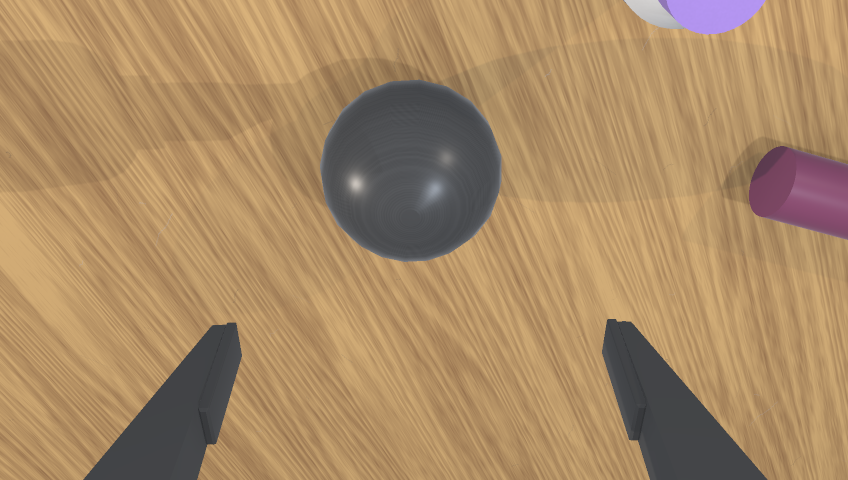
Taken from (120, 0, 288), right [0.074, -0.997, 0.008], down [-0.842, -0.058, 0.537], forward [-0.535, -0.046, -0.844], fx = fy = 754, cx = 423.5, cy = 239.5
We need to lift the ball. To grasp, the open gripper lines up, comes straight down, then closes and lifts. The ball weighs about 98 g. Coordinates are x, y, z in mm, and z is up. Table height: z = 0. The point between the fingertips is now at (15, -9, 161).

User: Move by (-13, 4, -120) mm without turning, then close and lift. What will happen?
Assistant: It's held firmly, and lifts cleanly.

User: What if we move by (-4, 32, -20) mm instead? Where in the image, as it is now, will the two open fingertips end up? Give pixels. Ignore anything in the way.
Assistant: (123, 289) and (452, 286)

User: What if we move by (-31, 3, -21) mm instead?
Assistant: (251, 376) and (553, 373)

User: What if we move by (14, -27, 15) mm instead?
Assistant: (363, 338) and (774, 335)

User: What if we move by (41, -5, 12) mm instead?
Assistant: (239, 205) and (691, 201)

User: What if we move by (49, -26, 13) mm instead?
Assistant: (360, 173) and (827, 170)

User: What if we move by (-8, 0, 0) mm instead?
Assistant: (240, 366) and (595, 363)

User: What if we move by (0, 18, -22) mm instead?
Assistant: (182, 276) and (511, 273)

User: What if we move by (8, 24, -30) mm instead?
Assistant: (165, 228) and (489, 226)
